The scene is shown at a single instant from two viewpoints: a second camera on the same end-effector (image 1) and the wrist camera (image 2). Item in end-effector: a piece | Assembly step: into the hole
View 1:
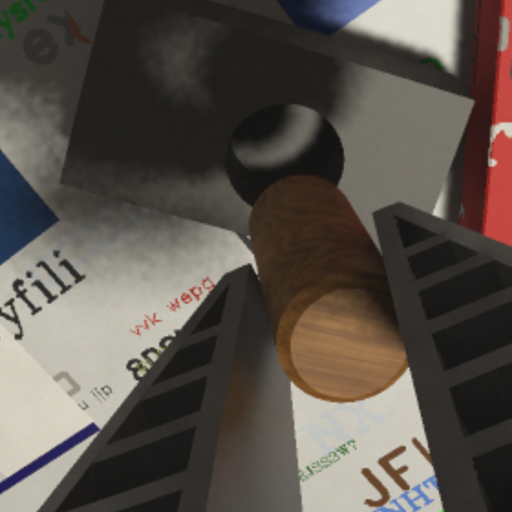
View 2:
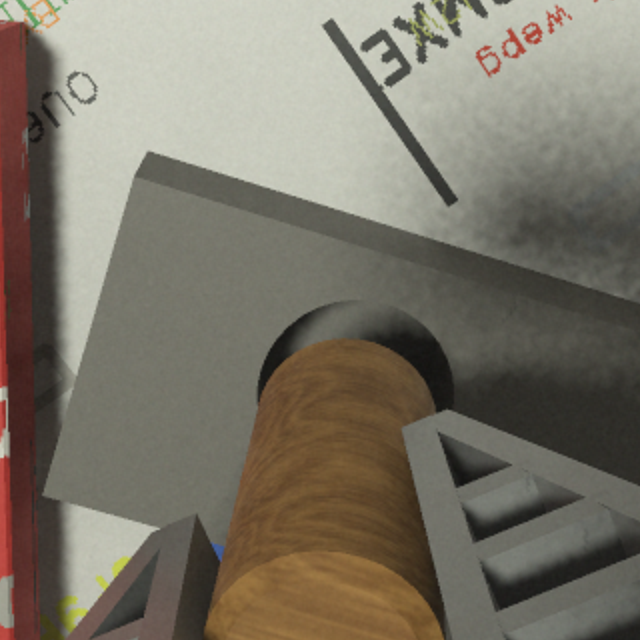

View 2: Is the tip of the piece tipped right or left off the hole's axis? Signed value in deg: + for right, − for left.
6
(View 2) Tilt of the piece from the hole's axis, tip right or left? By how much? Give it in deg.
Right, 6°
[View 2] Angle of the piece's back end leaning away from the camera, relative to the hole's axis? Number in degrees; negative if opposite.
4
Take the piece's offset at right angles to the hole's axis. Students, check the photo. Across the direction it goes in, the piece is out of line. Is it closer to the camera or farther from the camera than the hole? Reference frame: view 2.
Closer
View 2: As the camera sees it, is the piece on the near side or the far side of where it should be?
the near side
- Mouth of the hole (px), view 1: (285, 161)
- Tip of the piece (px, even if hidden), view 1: (300, 223)
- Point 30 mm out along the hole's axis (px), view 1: (289, 212)
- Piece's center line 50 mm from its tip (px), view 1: (343, 327)
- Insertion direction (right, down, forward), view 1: [-0.09, -0.34, 0.94]
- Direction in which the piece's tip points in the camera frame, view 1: [-0.17, -0.26, 0.95]
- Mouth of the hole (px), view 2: (355, 396)
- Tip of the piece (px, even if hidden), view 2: (347, 417)
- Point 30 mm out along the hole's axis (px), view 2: (370, 472)
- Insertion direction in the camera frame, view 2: [-0.06, -0.27, 0.96]
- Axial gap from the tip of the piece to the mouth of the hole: 24.0 mm
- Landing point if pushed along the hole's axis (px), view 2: (338, 362)
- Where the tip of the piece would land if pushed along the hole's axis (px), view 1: (295, 180)
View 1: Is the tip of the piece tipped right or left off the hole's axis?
Left
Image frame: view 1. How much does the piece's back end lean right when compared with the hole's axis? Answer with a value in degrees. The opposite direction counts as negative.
5
